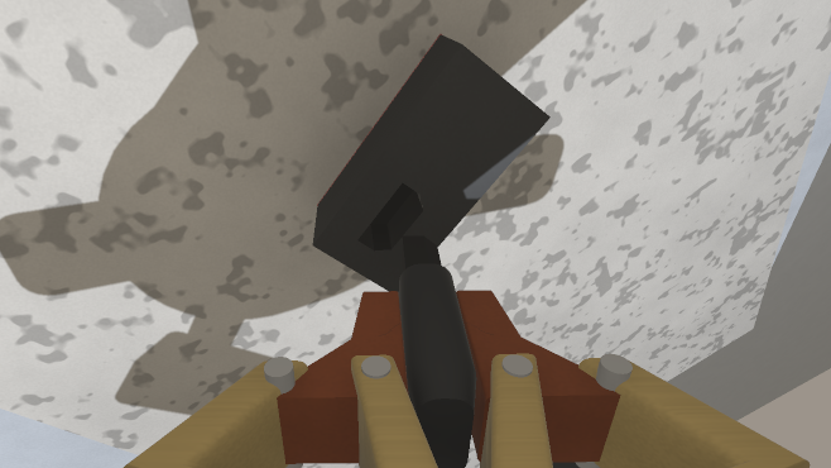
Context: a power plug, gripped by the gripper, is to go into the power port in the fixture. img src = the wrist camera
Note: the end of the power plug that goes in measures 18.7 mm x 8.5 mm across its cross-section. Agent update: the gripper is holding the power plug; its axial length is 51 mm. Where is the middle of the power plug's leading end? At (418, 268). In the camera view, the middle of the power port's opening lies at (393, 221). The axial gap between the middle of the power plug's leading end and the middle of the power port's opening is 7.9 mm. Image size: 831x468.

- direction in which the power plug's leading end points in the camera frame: [0.02, -0.49, 0.87]
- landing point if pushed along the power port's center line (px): (414, 253)
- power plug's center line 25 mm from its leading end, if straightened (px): (434, 329)
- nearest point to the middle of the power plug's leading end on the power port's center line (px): (396, 235)
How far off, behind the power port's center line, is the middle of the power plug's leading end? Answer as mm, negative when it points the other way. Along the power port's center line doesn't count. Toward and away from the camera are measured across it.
10
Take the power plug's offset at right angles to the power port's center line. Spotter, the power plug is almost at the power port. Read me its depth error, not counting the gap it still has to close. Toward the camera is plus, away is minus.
-10 mm
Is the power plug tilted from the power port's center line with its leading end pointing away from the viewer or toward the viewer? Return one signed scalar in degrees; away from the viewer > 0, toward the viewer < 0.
-1
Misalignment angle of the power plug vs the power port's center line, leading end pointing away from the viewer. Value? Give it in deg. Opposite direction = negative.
-1
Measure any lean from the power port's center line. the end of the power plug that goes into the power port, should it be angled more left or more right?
left
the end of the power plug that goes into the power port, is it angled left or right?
right
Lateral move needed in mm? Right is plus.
-3 mm
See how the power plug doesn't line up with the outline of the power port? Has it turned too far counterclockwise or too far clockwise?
counterclockwise
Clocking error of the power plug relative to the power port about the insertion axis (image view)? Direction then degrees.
CCW 36 deg
